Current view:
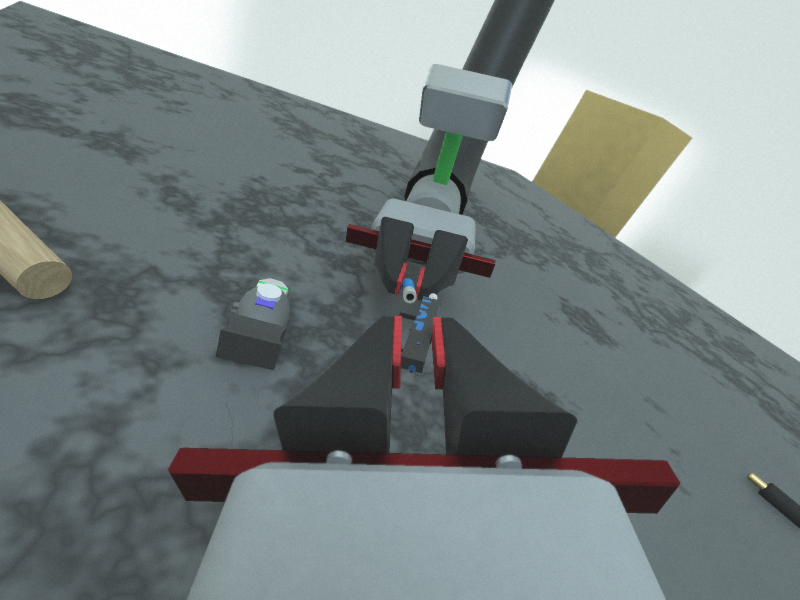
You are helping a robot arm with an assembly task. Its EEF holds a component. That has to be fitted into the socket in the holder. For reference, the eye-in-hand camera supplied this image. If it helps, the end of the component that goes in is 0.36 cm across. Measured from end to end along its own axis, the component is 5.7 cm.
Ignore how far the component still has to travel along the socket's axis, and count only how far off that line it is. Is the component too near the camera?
Yes

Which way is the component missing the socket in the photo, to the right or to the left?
It's missing it to the right.

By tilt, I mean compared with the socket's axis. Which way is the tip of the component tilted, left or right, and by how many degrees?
Right, 13 degrees

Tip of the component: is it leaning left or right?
Right.

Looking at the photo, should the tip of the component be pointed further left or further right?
It should be pointed further left.
